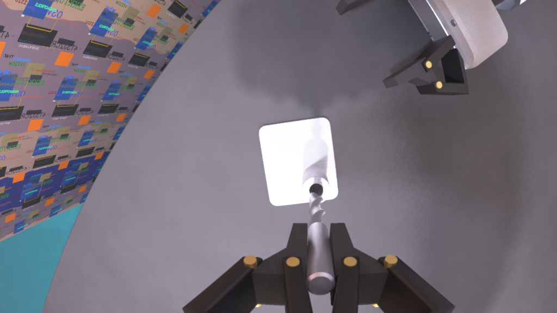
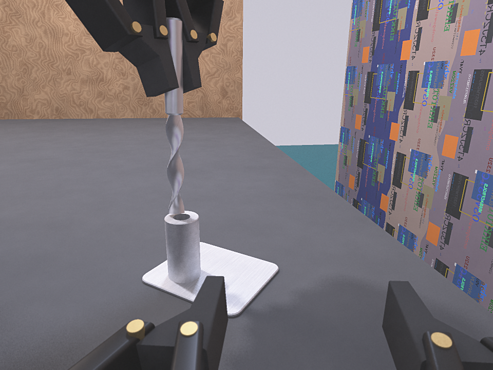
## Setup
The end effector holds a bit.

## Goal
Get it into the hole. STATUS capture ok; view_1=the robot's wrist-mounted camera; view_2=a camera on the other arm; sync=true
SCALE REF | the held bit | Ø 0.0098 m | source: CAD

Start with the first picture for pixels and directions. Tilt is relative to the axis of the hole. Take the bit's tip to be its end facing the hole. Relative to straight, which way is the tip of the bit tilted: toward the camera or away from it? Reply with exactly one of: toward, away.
away

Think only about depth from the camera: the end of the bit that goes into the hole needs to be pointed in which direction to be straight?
Toward the camera

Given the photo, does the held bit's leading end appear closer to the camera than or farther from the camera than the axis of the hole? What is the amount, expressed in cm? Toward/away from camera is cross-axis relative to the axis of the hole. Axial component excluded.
Farther, 0.46 cm

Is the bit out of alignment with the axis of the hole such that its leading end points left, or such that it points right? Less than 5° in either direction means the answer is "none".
none

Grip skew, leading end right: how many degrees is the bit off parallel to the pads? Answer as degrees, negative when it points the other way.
1
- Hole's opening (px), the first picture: (316, 190)
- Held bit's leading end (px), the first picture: (316, 197)
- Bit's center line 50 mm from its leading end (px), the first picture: (317, 224)
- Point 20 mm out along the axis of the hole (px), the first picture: (317, 199)
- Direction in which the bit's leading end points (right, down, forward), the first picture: [0.13, -0.12, 0.98]
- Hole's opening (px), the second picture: (181, 216)
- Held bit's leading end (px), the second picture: (176, 212)
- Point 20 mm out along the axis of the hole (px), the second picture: (180, 184)
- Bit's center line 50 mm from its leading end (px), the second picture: (174, 128)
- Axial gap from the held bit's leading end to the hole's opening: 0.15 cm
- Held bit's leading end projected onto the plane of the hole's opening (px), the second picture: (176, 214)
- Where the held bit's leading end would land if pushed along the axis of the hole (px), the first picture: (316, 196)
